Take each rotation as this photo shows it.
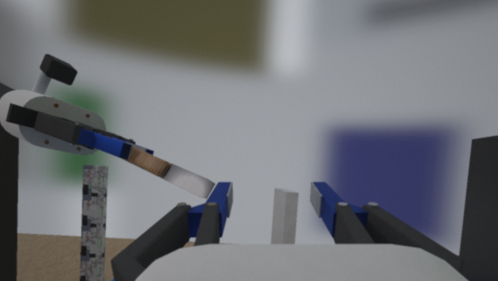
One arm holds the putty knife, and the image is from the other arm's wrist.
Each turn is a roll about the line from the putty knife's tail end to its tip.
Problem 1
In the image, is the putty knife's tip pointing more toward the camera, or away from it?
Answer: toward

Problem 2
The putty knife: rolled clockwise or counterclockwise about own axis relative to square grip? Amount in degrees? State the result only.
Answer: clockwise, 18 deg

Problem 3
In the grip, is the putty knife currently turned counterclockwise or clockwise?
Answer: clockwise
